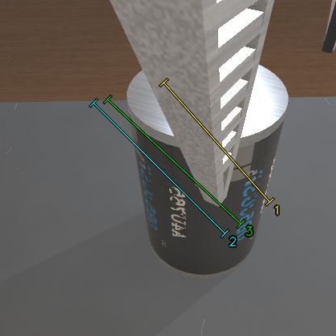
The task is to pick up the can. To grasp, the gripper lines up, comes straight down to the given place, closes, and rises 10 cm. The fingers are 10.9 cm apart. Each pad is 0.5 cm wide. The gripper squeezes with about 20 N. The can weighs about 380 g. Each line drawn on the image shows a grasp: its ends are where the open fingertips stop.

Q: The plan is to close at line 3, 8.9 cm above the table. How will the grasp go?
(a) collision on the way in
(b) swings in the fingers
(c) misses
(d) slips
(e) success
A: d
